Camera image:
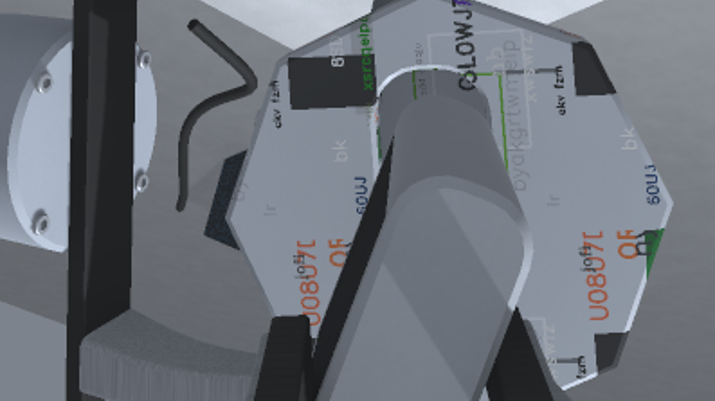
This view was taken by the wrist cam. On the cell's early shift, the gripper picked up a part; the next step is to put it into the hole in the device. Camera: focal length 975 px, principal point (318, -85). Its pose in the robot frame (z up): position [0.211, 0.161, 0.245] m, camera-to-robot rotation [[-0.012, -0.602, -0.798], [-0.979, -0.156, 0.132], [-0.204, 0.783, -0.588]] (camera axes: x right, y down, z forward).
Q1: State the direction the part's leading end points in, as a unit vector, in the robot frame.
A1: [-0.81, 0.03, -0.59]
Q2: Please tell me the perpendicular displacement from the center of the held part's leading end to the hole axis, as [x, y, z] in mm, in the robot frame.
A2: [-0.4, -6.1, 0.6]
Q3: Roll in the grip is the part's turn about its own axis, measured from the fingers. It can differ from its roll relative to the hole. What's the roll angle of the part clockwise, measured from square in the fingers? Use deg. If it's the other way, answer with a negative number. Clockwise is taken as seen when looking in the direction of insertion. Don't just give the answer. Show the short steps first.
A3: Across its leading end, its midline runs from (364, 225) to (443, 257)
Square in the fingers, that would run from (362, 243) to (446, 239)
So it's rolled about 25° clockwise
=> +25
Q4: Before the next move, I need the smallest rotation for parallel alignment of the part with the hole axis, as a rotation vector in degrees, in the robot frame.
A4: [-1, -1, 1]
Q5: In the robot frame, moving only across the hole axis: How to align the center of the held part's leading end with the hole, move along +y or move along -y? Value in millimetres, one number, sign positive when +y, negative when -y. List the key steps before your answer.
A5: Move right ≈ 6.0 mm, along [0.04, -1.00, -0.06]
Move farther from the camera ≈ 1.2 mm, along [-0.60, -0.07, 0.80]
y: 6.0 × -1.0 + 1.2 × -0.07 = -6.1 mm
=> -6.1
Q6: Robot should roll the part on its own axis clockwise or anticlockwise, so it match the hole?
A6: anticlockwise
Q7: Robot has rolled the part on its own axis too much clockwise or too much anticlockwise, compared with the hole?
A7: clockwise
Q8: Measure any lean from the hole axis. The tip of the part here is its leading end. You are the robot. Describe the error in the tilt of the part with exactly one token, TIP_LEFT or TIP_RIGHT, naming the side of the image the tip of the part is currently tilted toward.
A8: TIP_LEFT
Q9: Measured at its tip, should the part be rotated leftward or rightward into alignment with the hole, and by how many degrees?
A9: Rightward, 2°
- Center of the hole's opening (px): (437, 219)
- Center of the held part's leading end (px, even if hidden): (404, 241)
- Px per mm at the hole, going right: 5.0
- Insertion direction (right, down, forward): [0.13, 0.02, 0.99]
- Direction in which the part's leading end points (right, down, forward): [0.10, 0.02, 0.99]
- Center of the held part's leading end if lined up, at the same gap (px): (436, 252)
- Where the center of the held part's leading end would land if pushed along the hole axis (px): (408, 209)
